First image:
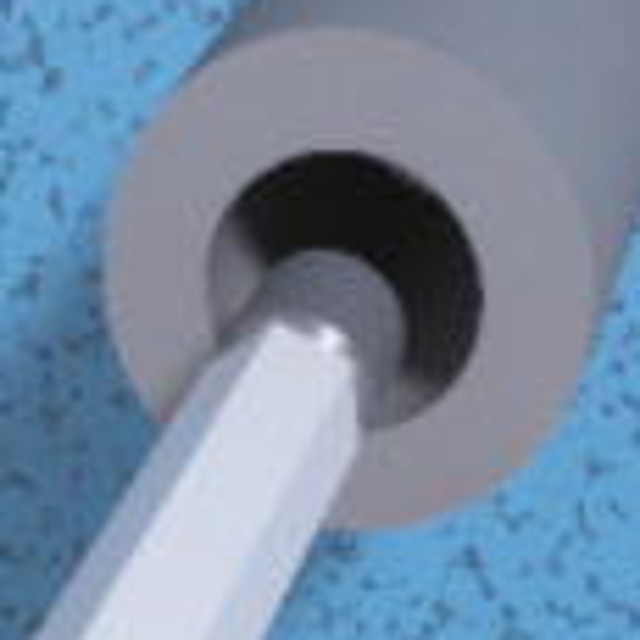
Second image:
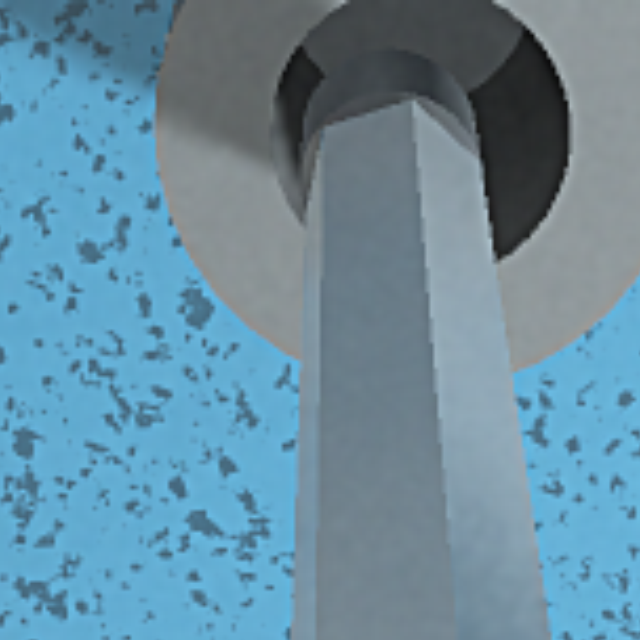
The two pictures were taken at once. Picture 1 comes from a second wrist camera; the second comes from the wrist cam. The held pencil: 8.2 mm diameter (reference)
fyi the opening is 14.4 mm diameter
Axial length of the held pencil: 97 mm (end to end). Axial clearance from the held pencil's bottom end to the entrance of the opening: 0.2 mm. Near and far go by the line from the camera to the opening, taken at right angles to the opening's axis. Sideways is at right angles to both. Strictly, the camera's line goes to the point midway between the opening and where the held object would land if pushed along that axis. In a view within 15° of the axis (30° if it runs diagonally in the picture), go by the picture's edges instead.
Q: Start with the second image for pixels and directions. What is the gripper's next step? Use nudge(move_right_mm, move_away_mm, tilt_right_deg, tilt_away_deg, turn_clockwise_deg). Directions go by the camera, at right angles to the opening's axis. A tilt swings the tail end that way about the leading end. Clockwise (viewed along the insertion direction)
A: nudge(1.5, 0.4, 0, 0, 0)
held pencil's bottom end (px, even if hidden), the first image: (329, 324)
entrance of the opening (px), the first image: (342, 296)
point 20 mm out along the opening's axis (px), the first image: (242, 472)
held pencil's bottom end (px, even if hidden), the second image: (389, 131)
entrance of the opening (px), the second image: (421, 137)
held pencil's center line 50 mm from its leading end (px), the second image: (411, 541)
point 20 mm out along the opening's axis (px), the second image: (431, 266)
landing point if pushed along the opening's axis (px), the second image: (389, 130)
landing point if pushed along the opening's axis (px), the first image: (330, 323)
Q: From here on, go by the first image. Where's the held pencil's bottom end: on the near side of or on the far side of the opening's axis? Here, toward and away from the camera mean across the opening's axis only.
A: far side
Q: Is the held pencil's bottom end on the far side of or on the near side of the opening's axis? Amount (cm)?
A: far side, 0.16 cm
